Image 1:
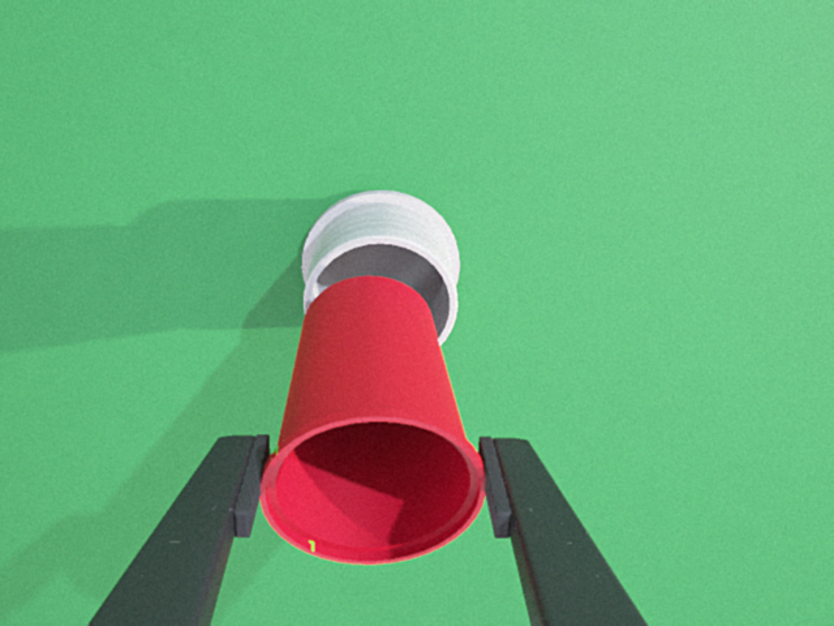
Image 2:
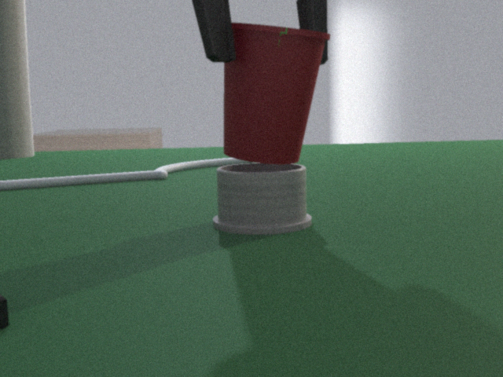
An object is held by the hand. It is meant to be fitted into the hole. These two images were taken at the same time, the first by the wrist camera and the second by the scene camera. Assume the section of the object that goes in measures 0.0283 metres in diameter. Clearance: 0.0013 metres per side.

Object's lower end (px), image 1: x=368, y=329
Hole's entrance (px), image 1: x=380, y=307
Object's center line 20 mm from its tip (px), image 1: x=370, y=392
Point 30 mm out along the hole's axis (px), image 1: x=380, y=383
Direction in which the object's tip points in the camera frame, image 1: [-0.07, -0.62, 0.78]
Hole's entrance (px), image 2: x=261, y=167
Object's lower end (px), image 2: x=261, y=156
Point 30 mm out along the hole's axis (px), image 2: x=259, y=87
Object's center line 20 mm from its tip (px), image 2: x=267, y=102
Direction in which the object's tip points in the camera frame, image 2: [-0.11, 0.97, 0.23]
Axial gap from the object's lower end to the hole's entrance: 4.6 mm
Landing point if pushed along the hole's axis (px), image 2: x=261, y=168
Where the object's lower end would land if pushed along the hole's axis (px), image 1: x=368, y=318
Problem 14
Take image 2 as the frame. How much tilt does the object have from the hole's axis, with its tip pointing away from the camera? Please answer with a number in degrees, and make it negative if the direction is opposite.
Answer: 4.6
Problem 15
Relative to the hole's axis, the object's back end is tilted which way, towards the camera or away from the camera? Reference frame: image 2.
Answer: Towards
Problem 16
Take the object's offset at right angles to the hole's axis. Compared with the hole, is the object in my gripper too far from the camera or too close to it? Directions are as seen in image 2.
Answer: It's too close to the camera.
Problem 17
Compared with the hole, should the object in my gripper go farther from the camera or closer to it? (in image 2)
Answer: It should go farther from the camera.
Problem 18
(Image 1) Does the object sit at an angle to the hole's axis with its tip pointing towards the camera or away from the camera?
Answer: Towards
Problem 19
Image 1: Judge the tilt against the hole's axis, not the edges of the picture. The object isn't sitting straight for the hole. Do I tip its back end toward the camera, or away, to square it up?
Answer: Toward
